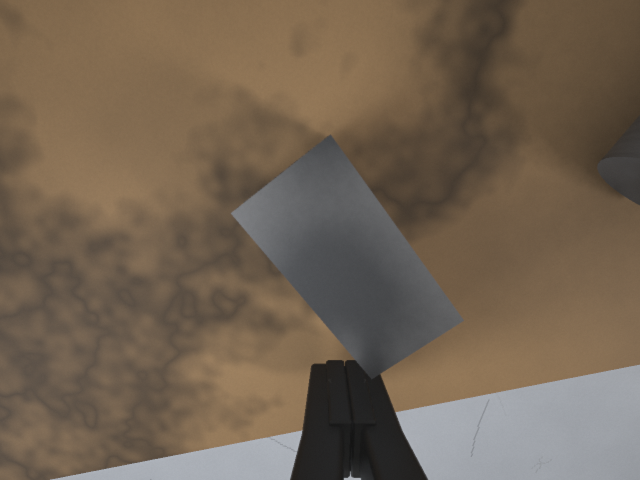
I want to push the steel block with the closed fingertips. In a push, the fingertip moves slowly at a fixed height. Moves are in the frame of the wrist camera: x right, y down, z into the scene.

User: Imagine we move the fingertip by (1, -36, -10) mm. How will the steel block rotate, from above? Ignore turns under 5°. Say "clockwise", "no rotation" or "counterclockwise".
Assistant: counterclockwise
